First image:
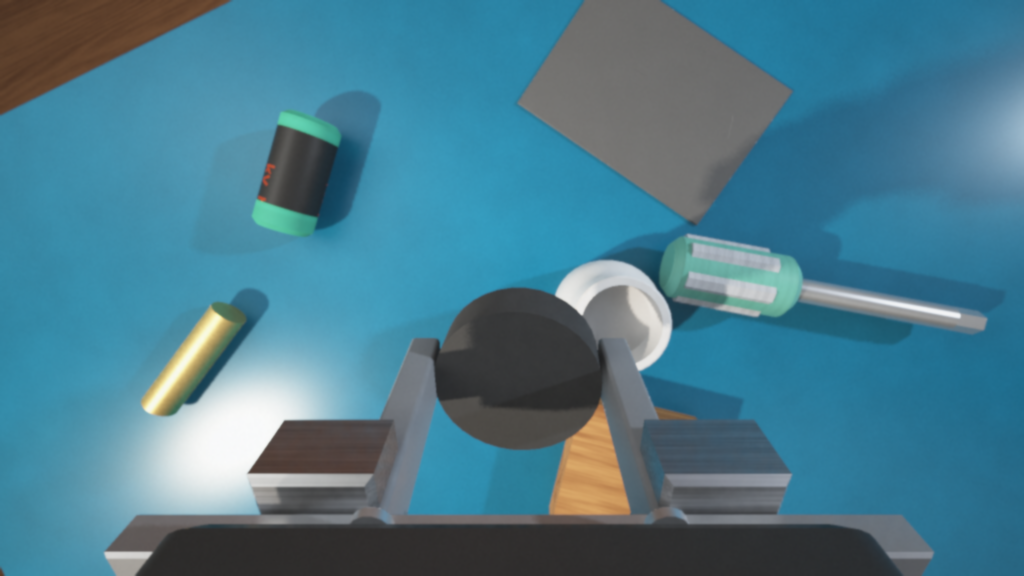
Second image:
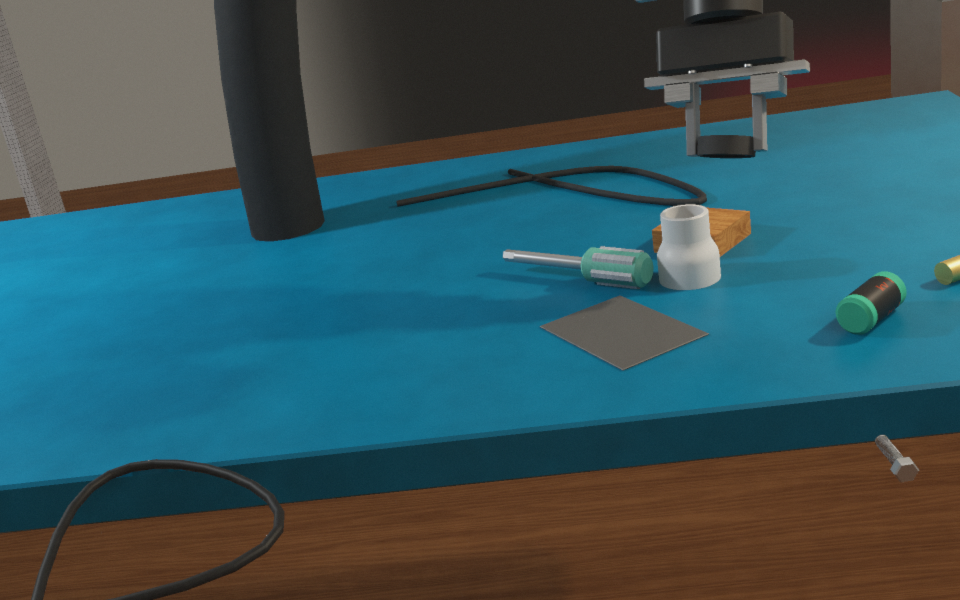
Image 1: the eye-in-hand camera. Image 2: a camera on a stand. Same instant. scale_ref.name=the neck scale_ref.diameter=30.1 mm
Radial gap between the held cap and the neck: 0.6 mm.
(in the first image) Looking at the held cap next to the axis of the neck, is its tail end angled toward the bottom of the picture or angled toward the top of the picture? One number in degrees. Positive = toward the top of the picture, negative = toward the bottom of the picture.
-21
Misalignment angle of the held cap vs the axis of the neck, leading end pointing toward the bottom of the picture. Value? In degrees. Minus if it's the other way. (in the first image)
-21
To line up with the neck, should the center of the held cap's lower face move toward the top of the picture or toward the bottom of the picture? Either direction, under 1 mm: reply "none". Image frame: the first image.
Up
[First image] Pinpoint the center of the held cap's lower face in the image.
[520, 355]
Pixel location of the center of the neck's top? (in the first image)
[621, 325]
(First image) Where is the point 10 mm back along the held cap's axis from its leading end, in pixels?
[517, 382]
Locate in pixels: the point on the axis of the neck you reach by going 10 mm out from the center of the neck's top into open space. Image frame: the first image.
[627, 330]
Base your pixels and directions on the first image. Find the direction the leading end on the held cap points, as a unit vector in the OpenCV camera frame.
[0.07, -0.42, 0.90]
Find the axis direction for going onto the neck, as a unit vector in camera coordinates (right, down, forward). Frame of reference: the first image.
[0.05, -0.07, 1.00]
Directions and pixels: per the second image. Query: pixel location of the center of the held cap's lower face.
[726, 156]
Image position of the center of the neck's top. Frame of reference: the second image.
[684, 212]
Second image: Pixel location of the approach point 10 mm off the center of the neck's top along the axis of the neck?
[682, 197]
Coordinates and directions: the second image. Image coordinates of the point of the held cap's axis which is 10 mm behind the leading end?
[726, 139]
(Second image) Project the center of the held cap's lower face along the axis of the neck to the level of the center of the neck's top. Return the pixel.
[730, 210]
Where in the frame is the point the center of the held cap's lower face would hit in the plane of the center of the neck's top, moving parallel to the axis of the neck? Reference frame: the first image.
[526, 331]
